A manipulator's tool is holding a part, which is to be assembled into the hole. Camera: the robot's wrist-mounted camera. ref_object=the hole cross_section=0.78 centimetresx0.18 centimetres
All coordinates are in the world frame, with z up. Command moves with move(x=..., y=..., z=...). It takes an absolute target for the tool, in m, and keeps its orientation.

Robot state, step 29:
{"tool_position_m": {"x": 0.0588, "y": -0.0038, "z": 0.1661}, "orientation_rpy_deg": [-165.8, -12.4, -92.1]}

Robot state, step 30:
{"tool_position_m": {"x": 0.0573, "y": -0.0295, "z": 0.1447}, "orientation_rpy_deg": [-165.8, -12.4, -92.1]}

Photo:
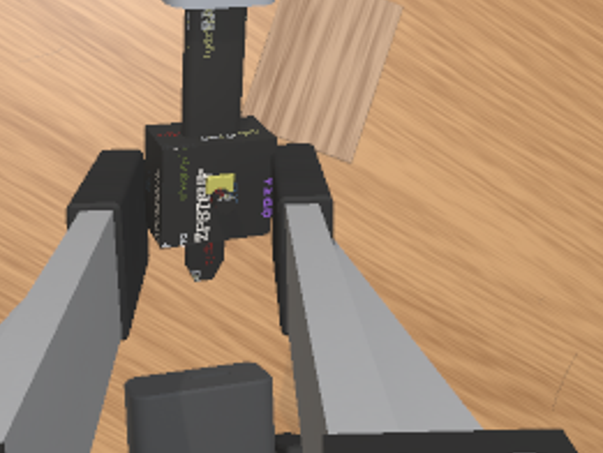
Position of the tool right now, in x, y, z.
{"x": 0.0573, "y": -0.0295, "z": 0.1447}

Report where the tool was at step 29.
{"x": 0.0588, "y": -0.0038, "z": 0.1661}
